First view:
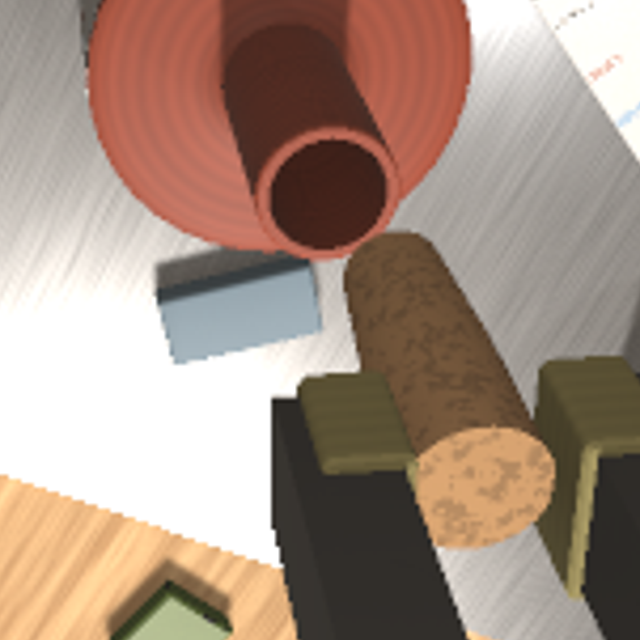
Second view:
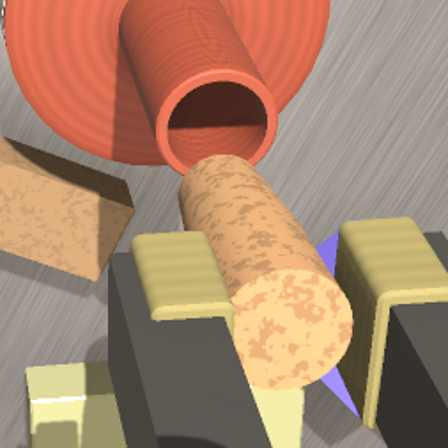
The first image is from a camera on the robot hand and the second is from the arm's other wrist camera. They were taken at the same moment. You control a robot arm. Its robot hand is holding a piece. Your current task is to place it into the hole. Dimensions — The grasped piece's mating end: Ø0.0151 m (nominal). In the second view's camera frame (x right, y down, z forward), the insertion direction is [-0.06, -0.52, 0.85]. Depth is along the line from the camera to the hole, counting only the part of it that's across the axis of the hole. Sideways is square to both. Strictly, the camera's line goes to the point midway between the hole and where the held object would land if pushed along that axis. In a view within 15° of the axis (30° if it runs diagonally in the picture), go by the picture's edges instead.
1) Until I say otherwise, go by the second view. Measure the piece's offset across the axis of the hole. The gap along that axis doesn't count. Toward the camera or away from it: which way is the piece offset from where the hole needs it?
Toward

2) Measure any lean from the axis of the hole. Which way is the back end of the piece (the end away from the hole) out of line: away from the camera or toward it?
Toward it

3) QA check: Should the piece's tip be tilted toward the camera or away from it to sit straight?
The tip should be tilted 5.6° toward the camera.

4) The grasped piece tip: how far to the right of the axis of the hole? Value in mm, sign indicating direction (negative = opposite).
-3.5

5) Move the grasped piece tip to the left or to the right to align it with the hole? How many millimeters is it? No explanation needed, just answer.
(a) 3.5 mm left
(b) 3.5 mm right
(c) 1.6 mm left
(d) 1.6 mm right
b

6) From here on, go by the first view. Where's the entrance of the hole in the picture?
(328, 195)

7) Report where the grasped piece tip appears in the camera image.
(392, 274)

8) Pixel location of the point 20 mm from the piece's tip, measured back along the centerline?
(429, 369)

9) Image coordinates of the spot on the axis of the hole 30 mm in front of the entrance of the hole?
(370, 299)

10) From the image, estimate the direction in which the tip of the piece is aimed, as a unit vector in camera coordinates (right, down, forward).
[-0.08, -0.60, 0.79]

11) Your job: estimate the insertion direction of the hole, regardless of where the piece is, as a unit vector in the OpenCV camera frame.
[-0.06, -0.53, 0.85]

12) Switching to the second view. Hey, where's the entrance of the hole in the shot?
(217, 128)

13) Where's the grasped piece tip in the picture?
(220, 194)

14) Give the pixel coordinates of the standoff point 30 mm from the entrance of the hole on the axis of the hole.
(260, 222)

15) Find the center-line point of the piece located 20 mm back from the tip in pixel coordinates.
(248, 253)

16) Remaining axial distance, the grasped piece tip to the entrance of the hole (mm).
22.6 mm

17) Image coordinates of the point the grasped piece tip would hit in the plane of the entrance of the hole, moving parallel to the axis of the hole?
(191, 125)

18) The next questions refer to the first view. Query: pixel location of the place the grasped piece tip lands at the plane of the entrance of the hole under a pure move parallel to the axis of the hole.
(358, 198)

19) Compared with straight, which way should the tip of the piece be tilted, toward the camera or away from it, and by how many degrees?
Away from the camera, 5.6°
